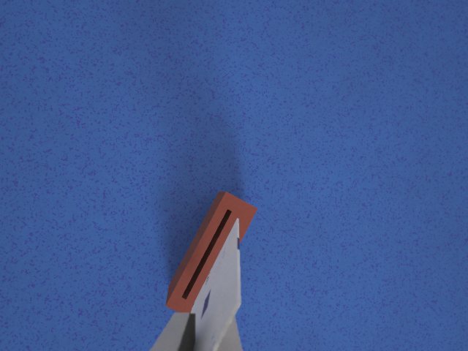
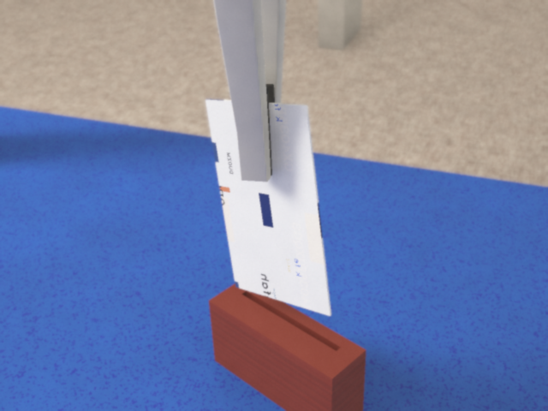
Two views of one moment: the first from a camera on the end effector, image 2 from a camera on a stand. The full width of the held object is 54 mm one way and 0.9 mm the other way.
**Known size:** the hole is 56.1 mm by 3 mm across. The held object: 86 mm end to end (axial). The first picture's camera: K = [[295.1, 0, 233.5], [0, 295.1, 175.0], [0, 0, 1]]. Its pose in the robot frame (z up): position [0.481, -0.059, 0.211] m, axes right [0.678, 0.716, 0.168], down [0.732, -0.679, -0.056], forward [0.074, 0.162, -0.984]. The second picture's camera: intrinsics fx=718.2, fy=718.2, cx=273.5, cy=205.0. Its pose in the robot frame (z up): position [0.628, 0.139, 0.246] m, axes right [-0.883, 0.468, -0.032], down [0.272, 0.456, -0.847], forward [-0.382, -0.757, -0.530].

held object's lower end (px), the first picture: (215, 262)
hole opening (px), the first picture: (207, 253)
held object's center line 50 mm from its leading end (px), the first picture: (205, 314)
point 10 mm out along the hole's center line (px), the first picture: (208, 257)
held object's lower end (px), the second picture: (280, 300)
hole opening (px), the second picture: (288, 319)
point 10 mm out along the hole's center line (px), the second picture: (288, 301)
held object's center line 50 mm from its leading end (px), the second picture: (265, 189)
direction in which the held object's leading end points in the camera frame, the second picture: [0.13, 0.93, 0.34]
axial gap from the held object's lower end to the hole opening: 13 mm
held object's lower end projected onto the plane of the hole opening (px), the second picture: (281, 323)
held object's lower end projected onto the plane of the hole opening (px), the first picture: (213, 257)

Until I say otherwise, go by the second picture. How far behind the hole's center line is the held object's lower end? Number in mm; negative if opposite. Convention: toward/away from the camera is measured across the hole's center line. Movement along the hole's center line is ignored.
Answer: -3

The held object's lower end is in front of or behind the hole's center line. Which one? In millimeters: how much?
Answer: in front, 3 mm

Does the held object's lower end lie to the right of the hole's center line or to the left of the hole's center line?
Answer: left

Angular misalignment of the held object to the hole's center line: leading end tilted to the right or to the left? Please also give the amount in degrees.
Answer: right, 5.4°

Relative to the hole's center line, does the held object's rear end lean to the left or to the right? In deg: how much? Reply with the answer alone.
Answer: left, 5.4°

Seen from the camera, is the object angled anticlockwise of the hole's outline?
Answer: Yes

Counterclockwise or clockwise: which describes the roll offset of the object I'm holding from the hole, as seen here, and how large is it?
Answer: Counterclockwise, 2.2°.

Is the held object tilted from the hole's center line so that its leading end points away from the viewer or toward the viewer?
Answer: toward

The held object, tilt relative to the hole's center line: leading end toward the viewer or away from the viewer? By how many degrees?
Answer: toward, 12.2°

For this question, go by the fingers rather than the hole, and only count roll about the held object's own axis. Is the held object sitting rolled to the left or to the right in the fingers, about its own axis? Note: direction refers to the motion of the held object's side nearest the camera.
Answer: left

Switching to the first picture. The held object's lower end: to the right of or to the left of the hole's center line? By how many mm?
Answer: right, 3 mm

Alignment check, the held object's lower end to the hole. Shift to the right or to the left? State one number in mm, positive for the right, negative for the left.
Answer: -3

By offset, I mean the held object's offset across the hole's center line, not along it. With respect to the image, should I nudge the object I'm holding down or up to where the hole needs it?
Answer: up

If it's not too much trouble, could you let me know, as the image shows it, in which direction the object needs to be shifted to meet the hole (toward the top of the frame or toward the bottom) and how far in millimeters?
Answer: Toward the top of the frame, 2 mm
